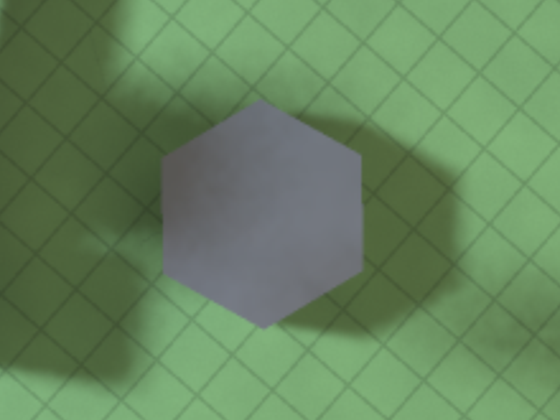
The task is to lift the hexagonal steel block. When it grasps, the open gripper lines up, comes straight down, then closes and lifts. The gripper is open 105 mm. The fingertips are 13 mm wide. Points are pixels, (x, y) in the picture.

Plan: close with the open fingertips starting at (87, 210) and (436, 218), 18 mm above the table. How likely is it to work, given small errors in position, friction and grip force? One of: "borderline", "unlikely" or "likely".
likely
